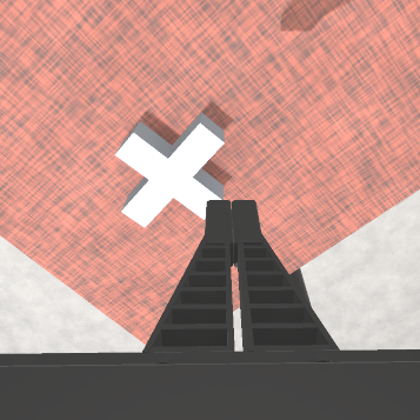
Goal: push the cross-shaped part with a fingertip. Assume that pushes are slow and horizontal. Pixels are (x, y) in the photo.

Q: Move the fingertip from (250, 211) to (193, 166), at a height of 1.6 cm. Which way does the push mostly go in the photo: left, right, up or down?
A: left

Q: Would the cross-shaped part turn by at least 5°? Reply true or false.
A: true
